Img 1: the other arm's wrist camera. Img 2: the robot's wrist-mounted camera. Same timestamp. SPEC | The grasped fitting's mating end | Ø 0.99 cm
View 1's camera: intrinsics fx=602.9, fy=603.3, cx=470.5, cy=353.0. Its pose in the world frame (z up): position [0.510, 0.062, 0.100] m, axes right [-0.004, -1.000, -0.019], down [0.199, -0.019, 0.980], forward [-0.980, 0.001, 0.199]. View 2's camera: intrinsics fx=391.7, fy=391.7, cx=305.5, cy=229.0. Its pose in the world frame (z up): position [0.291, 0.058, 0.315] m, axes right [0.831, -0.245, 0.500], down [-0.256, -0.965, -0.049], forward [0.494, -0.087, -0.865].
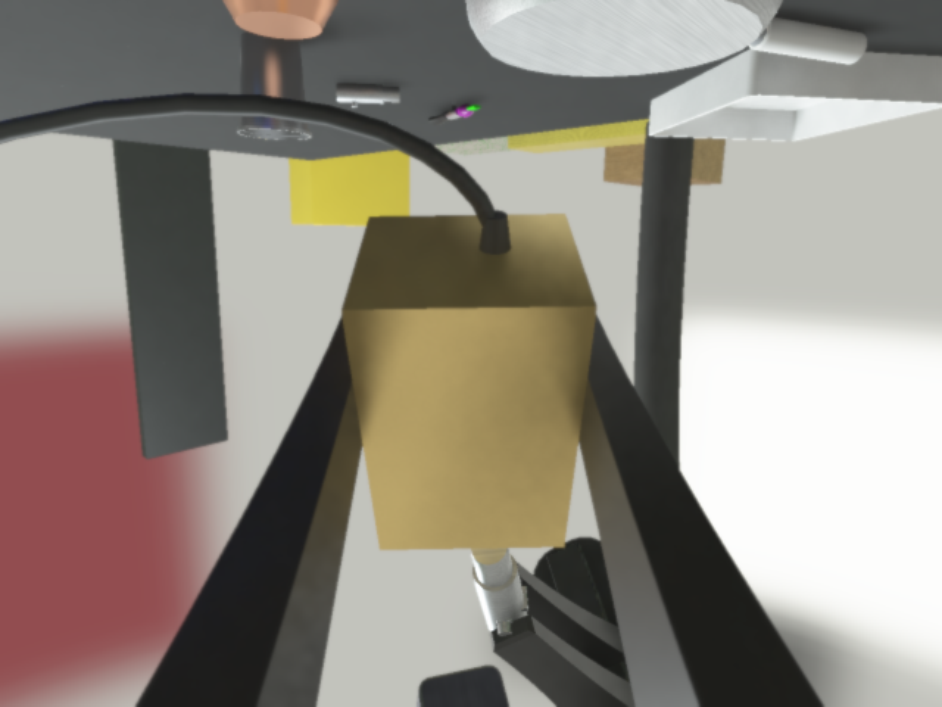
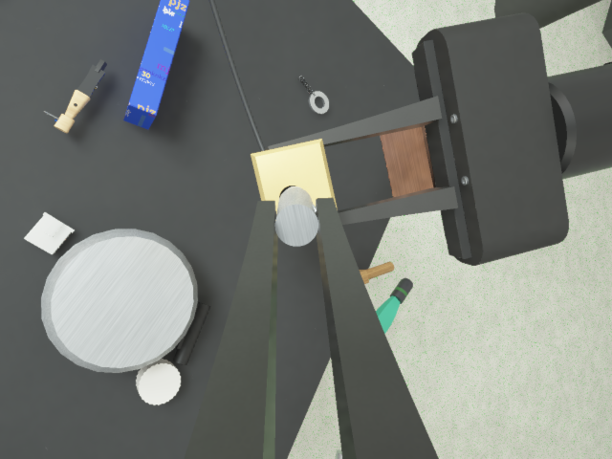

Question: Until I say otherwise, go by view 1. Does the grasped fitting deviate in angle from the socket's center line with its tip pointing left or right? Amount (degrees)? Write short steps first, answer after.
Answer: Tip at [489, 547]
30 mm back along its center line: [502, 600]
If it were straight, that would be at [488, 611]
The difference has a component of 14.7 px right
At about 3.44 px/mm, that's 14.7 / 3.44 = 4.3 mm
Its tail end leans asin(4.3 / 30) = 8° that way, so its tip points left
Final answer: Left, 8°

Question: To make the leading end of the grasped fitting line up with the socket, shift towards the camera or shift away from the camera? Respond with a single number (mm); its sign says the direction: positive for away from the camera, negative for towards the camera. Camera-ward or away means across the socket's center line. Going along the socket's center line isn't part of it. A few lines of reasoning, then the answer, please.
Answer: Tip at [489, 547], socket at [491, 480]
Gap along the axis ≈ 26.4 mm
Pushed straight in, it lands at [490, 478]
Its miss has a component of 2.3 px away from the camera
Scale that way ≈ 3.27 px/mm
Offset = 2.3 / 3.27 = 0.7 mm
Final answer: -0.7

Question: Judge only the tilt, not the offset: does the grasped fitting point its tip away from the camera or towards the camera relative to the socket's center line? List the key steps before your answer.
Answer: Tip at [489, 547]
30 mm back along its center line: [502, 600]
If it were straight, that would be at [488, 611]
The difference has a component of 10.6 px away from the camera
At about 3.2 px/mm, that's 10.6 / 3.2 = 3.3 mm
Its tail end leans asin(3.3 / 30) = 6° that way, so its tip points towards the camera
Final answer: Towards
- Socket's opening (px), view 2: [292, 198]
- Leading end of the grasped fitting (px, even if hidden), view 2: [295, 198]
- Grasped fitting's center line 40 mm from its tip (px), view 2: [296, 222]
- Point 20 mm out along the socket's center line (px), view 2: [295, 198]
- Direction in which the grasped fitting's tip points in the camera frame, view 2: [-0.04, -0.25, 0.97]
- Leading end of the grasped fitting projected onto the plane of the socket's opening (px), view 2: [290, 198]
